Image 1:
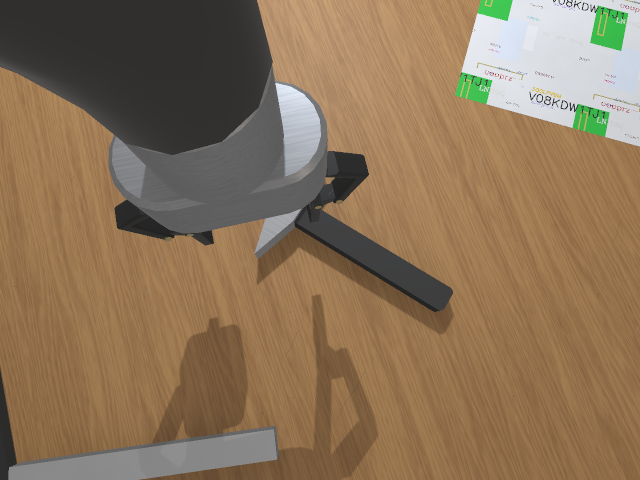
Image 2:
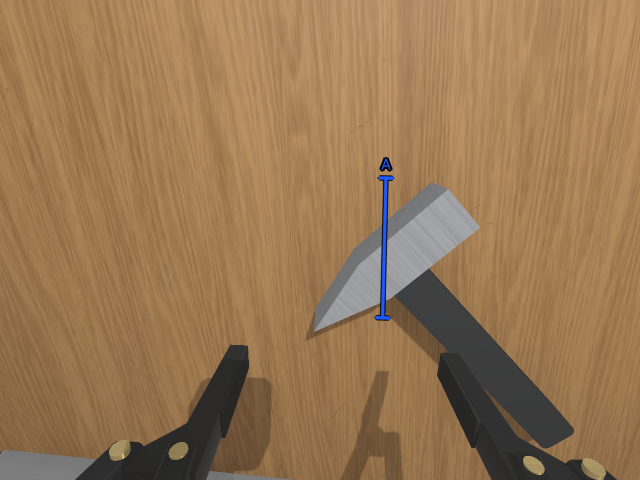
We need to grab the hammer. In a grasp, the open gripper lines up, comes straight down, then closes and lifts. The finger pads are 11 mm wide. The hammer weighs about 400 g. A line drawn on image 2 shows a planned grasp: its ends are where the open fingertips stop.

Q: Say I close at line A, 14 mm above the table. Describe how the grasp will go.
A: It's held firmly, and lifts cleanly.
